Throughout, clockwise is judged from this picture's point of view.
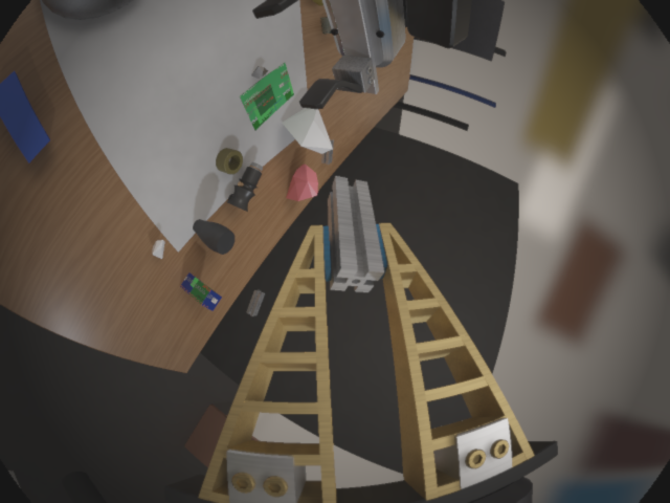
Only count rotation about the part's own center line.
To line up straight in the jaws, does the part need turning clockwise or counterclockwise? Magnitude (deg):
counterclockwise, 14 degrees
